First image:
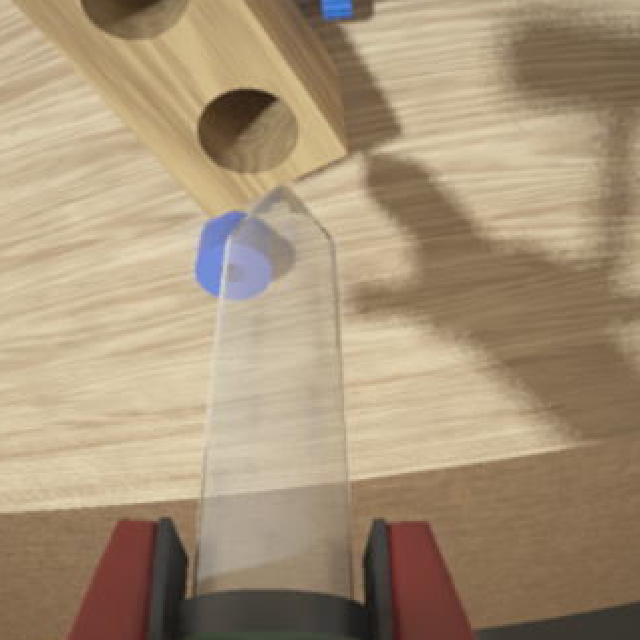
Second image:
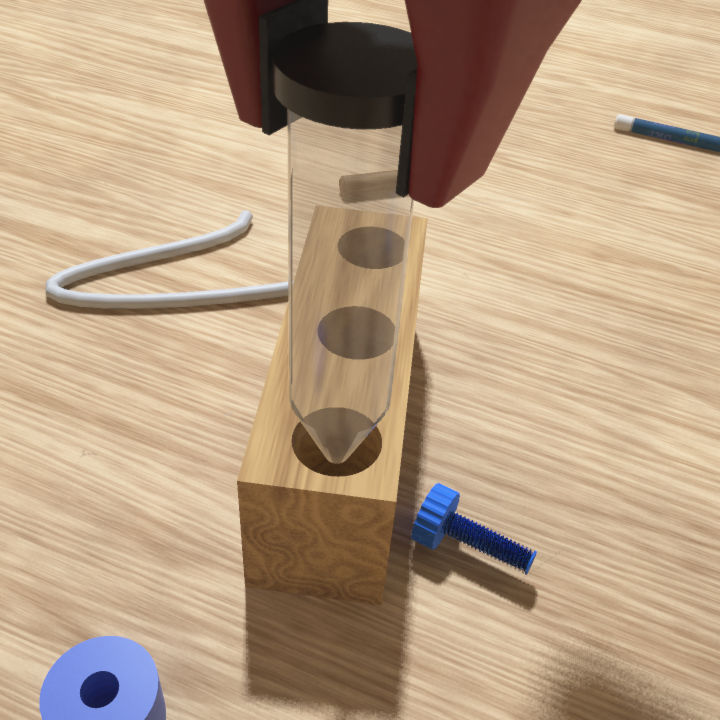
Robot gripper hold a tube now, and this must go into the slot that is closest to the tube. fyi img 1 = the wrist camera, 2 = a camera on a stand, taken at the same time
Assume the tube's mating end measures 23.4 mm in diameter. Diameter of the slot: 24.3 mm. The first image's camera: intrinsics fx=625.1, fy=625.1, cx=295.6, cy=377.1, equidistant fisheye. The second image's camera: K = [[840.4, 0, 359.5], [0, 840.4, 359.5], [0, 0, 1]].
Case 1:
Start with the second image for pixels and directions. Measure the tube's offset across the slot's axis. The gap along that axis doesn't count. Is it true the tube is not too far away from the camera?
Yes
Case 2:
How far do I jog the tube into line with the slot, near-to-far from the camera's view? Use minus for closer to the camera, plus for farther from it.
+13.6 mm
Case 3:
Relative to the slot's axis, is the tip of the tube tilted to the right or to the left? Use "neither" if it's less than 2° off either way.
neither
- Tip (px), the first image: (281, 195)
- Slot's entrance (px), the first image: (247, 132)
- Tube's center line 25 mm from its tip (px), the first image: (279, 267)
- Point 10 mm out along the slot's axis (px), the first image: (245, 155)
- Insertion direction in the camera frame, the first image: [0.00, -0.80, 0.60]
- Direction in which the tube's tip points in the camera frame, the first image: [0.00, -0.80, 0.60]
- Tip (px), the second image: (336, 454)
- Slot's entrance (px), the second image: (337, 440)
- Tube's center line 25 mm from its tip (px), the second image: (340, 383)
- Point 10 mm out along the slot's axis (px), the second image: (338, 415)
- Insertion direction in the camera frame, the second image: [-0.05, 0.72, 0.69]
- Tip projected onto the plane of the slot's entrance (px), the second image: (335, 481)
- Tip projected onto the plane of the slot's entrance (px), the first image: (282, 169)
